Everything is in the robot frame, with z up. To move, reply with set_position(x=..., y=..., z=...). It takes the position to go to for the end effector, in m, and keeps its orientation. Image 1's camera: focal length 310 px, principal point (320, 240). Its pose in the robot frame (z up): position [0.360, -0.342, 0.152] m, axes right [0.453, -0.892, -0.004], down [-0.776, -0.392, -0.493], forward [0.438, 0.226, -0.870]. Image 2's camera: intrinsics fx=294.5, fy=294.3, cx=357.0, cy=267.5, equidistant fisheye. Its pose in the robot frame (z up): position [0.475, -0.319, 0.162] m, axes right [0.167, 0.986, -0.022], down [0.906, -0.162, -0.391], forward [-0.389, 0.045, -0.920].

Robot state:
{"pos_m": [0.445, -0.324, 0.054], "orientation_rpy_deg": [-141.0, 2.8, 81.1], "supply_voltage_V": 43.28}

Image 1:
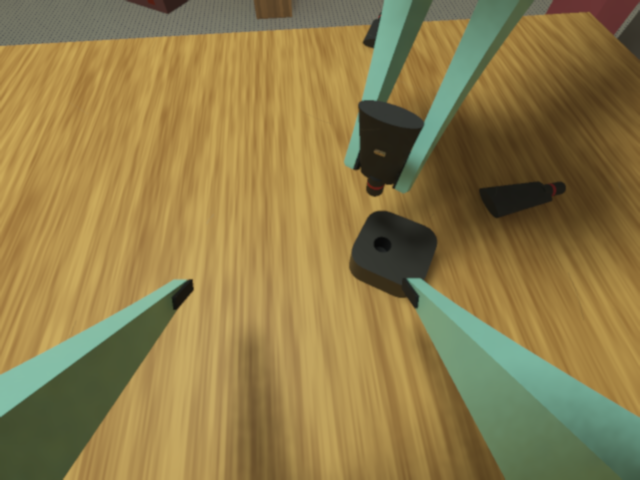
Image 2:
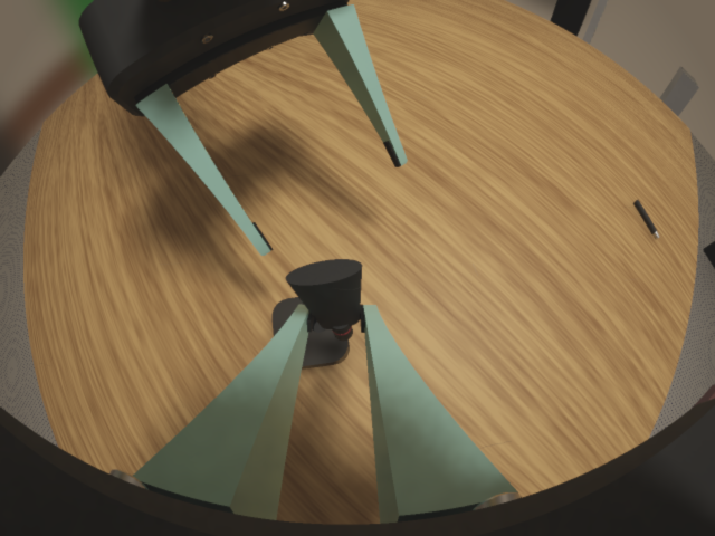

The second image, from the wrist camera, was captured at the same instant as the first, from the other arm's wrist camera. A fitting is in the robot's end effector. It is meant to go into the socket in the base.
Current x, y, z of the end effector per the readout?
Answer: [0.445, -0.324, 0.054]

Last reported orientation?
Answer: [-141.0, 2.8, 81.1]

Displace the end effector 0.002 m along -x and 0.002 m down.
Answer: set_position(x=0.443, y=-0.324, z=0.052)

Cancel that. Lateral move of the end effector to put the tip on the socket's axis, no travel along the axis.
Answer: set_position(x=0.434, y=-0.337, z=0.054)
